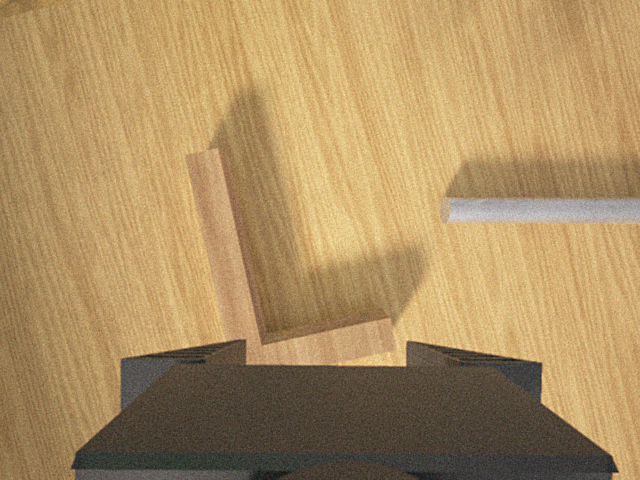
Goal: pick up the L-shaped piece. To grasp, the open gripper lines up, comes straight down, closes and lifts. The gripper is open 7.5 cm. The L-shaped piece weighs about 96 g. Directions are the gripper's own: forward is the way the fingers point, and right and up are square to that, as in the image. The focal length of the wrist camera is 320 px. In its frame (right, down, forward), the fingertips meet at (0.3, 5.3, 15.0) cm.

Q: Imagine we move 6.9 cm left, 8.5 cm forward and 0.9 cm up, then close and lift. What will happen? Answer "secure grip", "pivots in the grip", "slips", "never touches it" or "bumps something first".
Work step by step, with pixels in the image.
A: Open fingertips: (178, 296) and (280, 297)
Their height above the table: 1.3 cm
Way in: clear.
The fingers overlap it by 1.5 cm from their tips.
Width at the pads: 2.7 cm
Once gripped, the pads press on it about 5° from head-on.
Weight: about 96 g
Center of mass: (267, 292), 2.1 cm horizontally from the middle of where it's gripped
The pads can hold that.
Answer: secure grip

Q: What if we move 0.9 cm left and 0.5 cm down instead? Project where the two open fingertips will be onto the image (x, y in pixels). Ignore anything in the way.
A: (226, 361) and (386, 363)

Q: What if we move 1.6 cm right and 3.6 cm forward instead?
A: (287, 329) and (416, 330)

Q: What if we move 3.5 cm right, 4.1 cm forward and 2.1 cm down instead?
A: (319, 361) and (443, 363)

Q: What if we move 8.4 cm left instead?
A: (65, 348) and (227, 349)

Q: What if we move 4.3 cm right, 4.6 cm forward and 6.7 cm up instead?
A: (334, 216) and (456, 217)
